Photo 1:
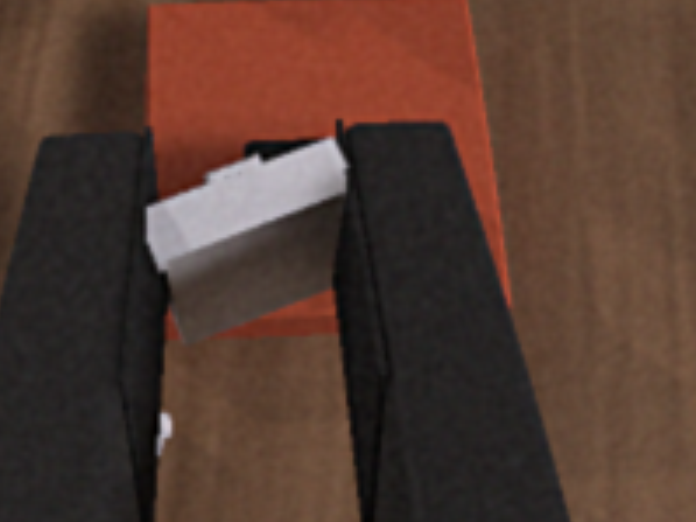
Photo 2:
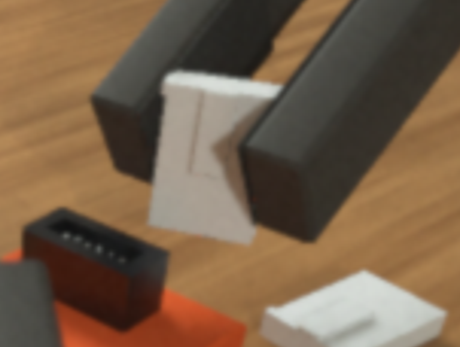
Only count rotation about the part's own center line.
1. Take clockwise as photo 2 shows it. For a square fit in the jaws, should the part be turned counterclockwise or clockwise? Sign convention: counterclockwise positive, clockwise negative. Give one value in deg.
-20
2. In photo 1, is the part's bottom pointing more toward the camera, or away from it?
away
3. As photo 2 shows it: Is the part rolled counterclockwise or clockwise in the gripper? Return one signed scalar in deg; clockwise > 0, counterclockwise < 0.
-20
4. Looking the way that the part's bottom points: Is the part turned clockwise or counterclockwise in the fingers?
counterclockwise
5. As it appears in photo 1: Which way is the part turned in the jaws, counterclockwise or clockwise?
counterclockwise
